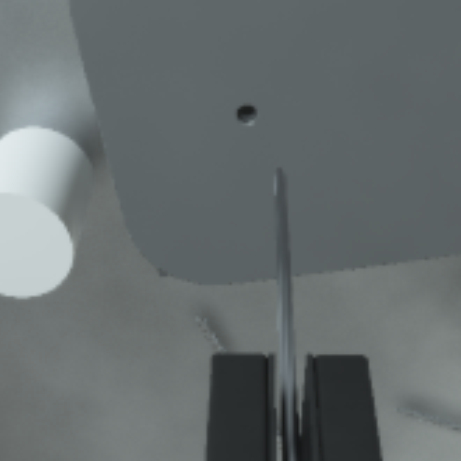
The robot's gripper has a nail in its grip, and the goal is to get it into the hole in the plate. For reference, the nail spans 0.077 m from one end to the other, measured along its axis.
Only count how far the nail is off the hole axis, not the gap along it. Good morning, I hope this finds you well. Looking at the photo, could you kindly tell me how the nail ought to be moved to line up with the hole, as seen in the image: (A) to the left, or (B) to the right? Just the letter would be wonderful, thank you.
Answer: A
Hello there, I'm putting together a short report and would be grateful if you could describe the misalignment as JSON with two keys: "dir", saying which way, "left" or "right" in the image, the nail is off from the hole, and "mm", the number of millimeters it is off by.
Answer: {"dir": "right", "mm": 5.5}
